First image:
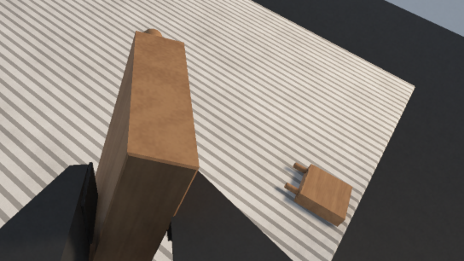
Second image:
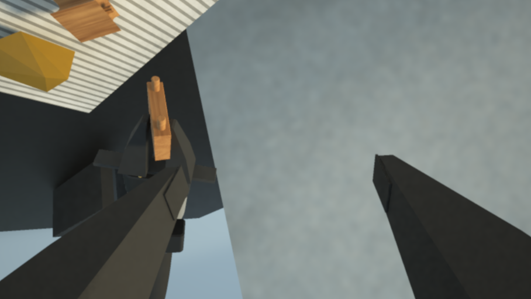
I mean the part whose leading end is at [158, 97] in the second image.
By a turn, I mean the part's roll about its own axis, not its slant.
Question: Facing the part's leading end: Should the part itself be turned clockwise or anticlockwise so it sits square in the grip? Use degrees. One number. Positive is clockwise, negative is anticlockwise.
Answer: 20
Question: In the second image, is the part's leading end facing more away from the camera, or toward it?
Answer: Toward
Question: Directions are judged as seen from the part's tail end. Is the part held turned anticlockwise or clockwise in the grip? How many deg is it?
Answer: 20° clockwise
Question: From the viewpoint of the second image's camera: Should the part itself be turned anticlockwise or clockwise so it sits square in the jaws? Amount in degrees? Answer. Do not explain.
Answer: 20° clockwise
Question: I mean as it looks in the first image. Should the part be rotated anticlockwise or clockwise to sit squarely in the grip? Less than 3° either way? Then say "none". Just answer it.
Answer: Anticlockwise
